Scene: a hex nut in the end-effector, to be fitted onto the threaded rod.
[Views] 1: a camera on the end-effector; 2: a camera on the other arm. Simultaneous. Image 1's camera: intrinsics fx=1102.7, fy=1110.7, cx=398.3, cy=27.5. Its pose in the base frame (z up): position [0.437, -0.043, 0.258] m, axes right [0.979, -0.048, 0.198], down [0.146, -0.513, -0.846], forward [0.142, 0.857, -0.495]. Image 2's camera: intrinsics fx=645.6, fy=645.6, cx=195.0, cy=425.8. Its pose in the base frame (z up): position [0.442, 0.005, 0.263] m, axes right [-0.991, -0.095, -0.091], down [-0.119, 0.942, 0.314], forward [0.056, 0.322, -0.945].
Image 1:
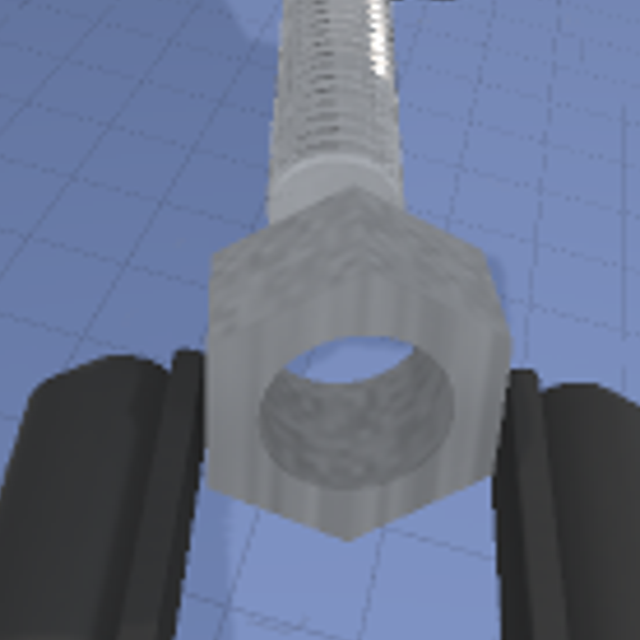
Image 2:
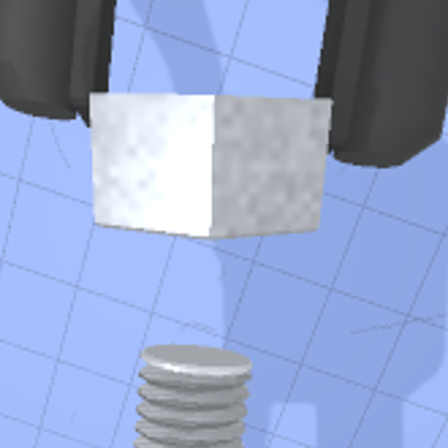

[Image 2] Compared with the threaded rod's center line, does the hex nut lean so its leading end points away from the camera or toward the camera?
Away

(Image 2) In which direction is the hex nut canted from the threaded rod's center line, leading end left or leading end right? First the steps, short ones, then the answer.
Leading end at (205, 220)
10 mm back along its center line: (209, 74)
If it were straight, that would be at (219, 77)
The difference has a component of 9.5 px left
At about 13.83 px/mm, that's 9.5 / 13.83 = 0.7 mm
Its tail end leans asin(0.7 / 10) = 4° that way, so its leading end points right
So: Right

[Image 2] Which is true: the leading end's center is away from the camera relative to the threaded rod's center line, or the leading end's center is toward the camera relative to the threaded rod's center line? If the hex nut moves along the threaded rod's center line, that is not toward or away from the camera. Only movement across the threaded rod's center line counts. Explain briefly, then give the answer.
Image 2: leading end at (205, 220), threaded rod at (197, 354)
Image 1: leading end at (344, 313), threaded rod at (335, 212)
Let g be the gap along the axis, d the offset away from image 2's camera, and s the offset to the right in image 2
s ≈ -0.4 mm
In image 2 it looks 10.5 mm out along the axis: 0.98 g + 0.19 d = 10.5
In image 1 it looks 6.0 mm out along the axis: 0.66 g + 0.74 d - 0.07 s = 6.0
Solving: g = 11.1 mm, d = -1.8 mm
So: Toward
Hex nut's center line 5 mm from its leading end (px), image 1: (352, 370)
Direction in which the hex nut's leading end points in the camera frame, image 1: [-0.13, -0.41, 0.90]
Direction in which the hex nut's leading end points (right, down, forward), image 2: [-0.02, 0.90, 0.44]
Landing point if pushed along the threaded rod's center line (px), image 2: (192, 358)
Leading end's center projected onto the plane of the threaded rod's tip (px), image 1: (344, 192)

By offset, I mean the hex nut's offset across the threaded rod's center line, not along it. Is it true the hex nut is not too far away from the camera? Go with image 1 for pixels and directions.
Yes

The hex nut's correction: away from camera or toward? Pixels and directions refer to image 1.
Away from the camera.

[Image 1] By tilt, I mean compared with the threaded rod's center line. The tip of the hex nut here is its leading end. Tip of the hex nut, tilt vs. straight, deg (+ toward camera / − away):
-8°

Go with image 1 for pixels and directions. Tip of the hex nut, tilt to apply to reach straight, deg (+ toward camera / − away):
8°

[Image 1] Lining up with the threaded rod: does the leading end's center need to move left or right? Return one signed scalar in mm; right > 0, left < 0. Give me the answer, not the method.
-0.6
